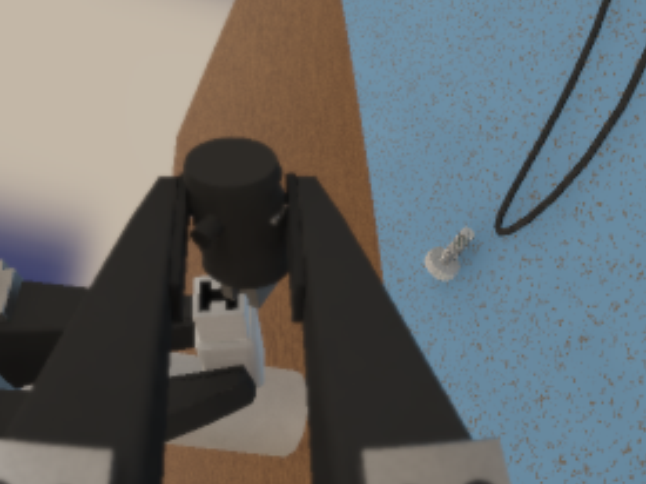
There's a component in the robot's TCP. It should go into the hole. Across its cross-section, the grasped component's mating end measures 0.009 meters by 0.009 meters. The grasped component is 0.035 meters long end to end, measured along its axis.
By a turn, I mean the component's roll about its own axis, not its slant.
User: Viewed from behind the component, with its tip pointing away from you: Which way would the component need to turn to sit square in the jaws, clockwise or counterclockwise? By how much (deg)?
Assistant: counterclockwise, 31 degrees
